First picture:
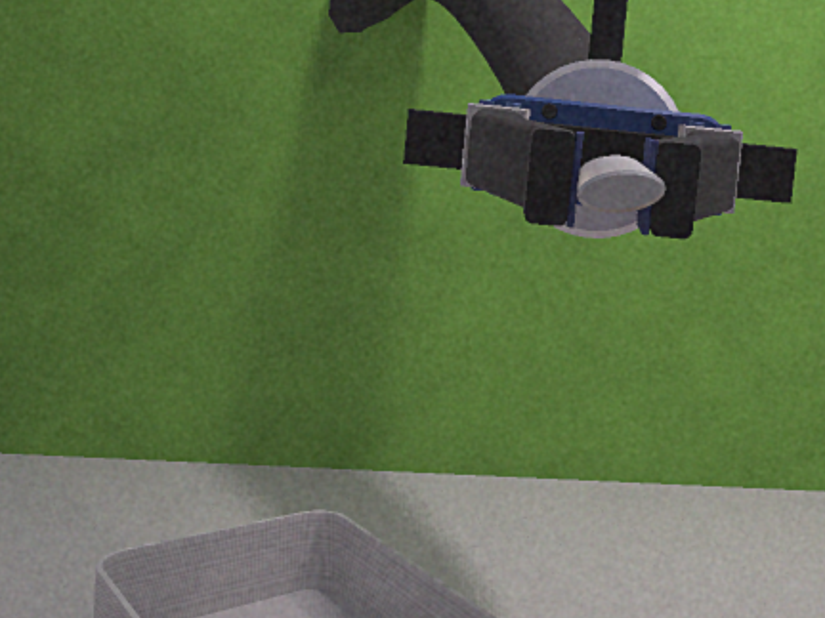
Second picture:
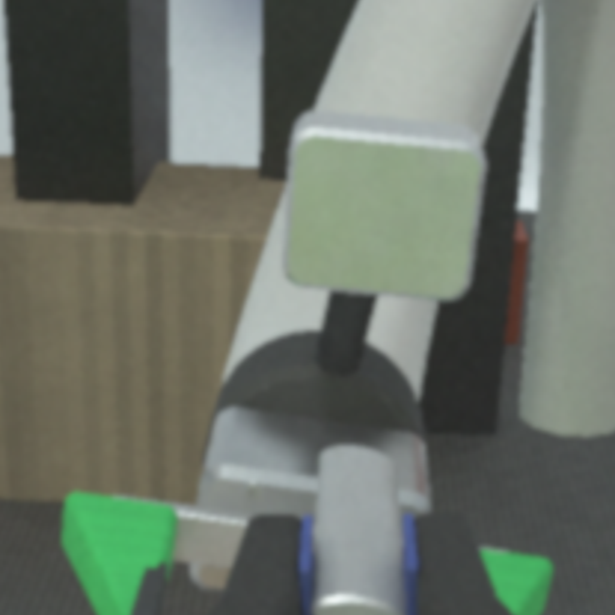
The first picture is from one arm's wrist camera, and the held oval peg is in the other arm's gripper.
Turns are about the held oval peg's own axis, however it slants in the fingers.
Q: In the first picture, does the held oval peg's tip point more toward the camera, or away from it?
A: Toward

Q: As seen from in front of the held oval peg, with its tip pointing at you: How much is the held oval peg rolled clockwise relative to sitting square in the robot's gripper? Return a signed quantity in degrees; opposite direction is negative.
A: -11
